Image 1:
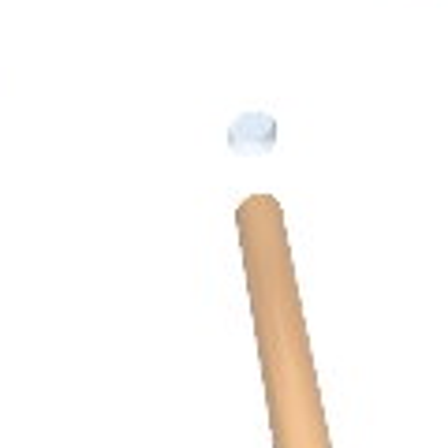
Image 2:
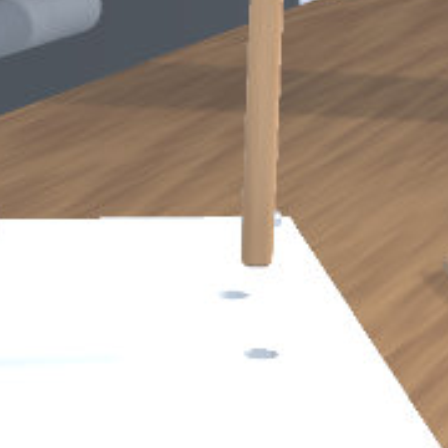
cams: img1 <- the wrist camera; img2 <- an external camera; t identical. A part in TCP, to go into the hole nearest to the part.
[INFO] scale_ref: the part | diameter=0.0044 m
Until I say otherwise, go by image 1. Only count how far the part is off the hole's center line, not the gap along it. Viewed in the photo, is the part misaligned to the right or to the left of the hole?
Left
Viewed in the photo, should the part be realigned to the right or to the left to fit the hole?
Right
